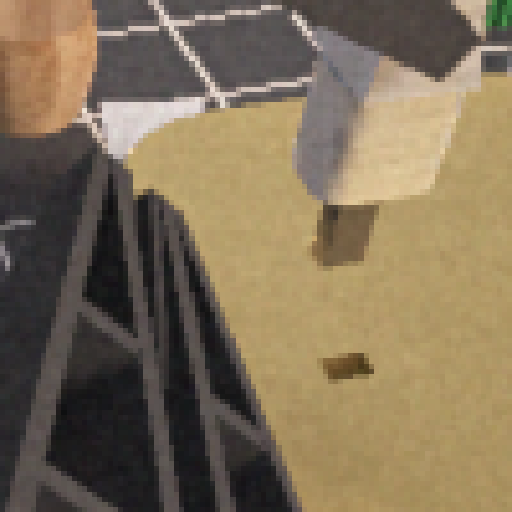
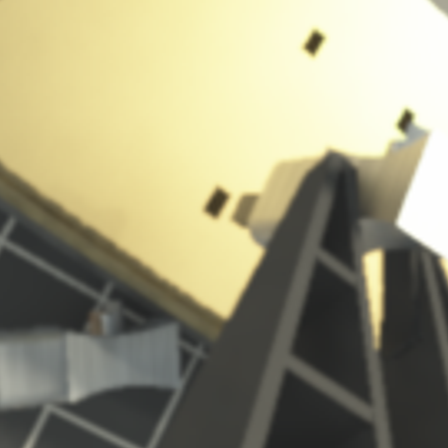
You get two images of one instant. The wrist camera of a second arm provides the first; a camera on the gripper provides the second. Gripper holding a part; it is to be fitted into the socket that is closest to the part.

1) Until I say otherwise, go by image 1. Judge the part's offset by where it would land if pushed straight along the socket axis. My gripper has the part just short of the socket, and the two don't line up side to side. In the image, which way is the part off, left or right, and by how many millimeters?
Left, 3.9 mm

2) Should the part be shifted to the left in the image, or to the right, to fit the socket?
It should be shifted to the right.

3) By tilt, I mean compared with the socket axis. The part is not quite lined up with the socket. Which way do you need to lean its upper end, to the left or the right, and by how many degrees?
To the left, 5°

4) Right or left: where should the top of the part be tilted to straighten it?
left
